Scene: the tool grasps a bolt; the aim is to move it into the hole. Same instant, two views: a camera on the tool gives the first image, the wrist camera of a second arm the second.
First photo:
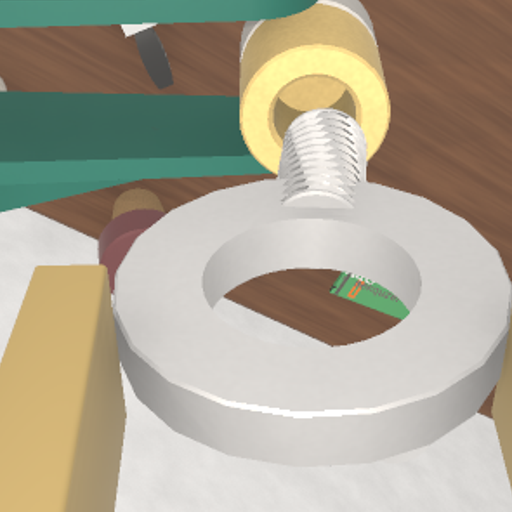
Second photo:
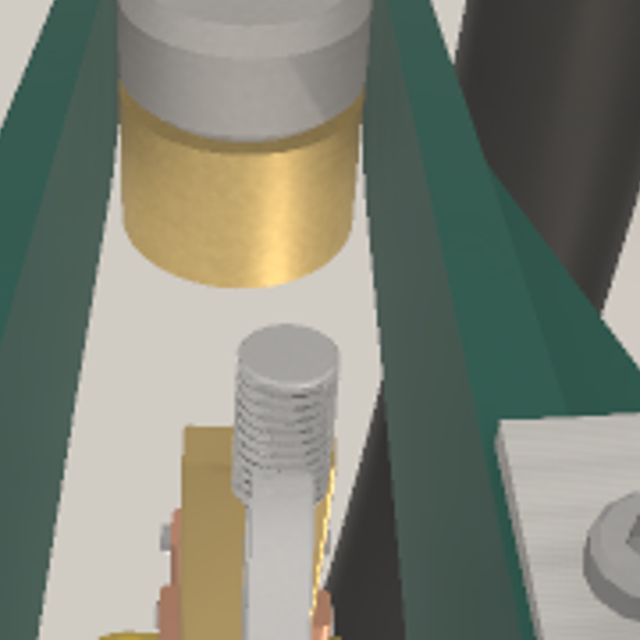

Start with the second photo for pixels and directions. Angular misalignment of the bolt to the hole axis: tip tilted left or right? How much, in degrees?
0°

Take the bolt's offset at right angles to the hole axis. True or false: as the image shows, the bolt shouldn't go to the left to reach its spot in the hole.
False

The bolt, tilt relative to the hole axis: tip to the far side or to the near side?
Far side

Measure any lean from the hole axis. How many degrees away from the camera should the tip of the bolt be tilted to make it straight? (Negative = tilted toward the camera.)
-6°

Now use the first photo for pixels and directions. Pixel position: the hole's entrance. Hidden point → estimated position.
(314, 118)

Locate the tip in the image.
(324, 144)

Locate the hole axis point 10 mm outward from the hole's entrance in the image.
(318, 156)

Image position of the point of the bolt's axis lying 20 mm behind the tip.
(316, 241)

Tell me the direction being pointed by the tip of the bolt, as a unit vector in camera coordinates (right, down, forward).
[0.10, -0.66, 0.75]

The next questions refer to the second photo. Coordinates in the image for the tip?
(289, 352)

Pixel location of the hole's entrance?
(237, 216)

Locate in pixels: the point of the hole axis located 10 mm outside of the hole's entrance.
(234, 299)

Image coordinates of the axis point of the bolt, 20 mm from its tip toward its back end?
(279, 496)

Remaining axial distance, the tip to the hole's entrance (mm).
17 mm

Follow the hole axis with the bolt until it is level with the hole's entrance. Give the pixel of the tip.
(298, 216)

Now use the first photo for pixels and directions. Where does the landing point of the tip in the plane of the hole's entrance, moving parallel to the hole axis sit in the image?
(317, 80)
